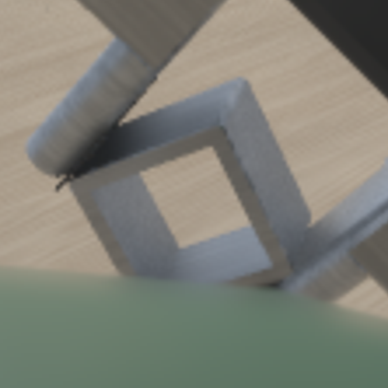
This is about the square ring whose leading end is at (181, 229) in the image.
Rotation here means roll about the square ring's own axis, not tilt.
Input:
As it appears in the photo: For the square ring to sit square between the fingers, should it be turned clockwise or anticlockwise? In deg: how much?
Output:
23 degrees anticlockwise
